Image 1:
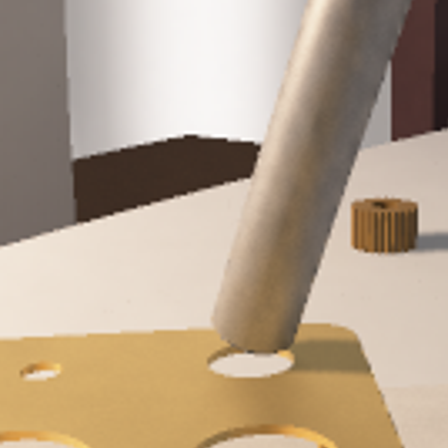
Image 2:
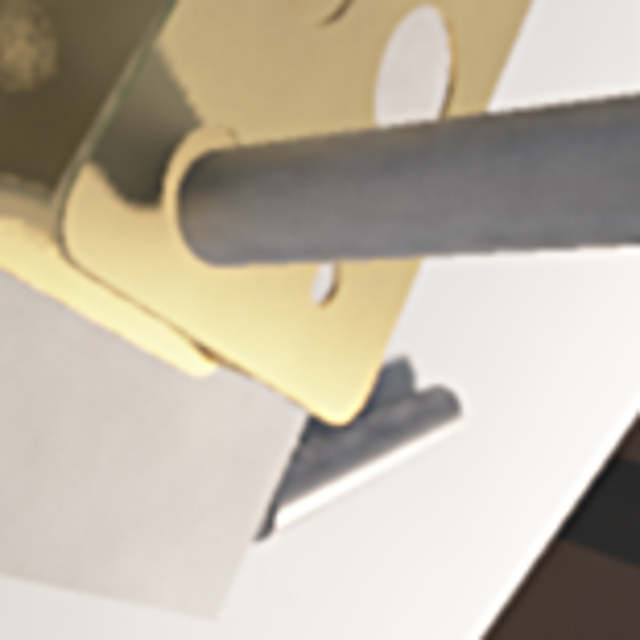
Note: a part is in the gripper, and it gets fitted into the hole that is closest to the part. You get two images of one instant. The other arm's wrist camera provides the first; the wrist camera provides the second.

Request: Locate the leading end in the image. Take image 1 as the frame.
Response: [250, 336]
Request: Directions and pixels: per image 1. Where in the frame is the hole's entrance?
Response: [250, 360]
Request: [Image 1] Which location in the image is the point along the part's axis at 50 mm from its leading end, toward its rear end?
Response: [330, 86]
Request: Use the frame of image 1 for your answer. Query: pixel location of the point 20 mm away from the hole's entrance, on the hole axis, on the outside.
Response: [247, 256]
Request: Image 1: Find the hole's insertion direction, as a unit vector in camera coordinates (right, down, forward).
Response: [-0.02, 0.93, 0.36]
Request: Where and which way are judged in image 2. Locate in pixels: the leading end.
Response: [214, 208]
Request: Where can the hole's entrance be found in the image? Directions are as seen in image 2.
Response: [206, 182]
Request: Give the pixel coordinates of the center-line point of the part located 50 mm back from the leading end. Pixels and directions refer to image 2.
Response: [520, 180]
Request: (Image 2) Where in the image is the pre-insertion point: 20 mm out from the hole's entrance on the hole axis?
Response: [326, 214]
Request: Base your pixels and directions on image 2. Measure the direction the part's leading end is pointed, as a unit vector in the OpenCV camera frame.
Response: [-0.83, 0.11, 0.54]
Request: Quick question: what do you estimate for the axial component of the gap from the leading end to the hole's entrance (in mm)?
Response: 3 mm
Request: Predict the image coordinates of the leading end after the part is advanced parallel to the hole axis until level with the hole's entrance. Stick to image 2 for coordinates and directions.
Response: [194, 203]
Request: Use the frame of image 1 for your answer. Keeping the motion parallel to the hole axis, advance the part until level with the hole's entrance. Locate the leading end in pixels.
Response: [251, 353]
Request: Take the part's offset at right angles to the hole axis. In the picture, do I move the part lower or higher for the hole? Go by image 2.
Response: Move it higher in the picture.
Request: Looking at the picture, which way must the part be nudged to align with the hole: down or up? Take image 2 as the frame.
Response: Up
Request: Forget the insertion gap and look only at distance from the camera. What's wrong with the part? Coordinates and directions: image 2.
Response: Too close to the camera.
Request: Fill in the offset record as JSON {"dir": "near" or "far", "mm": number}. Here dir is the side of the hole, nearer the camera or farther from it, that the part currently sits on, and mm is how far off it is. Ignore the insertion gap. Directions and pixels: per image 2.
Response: {"dir": "near", "mm": 1}
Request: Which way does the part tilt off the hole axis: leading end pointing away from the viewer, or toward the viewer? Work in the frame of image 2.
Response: Away
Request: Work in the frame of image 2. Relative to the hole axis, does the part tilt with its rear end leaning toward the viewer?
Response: Yes
